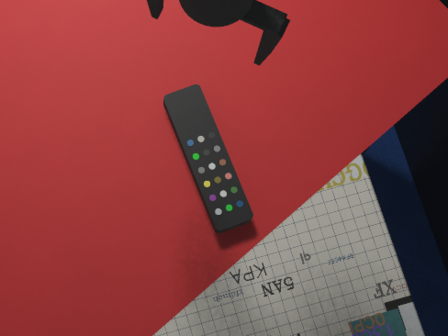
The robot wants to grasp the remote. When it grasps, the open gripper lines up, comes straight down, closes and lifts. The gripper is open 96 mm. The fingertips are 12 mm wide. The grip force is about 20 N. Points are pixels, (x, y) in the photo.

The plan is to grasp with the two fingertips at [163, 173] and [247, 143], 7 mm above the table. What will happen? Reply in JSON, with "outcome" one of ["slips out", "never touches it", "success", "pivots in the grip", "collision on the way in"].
{"outcome": "success"}
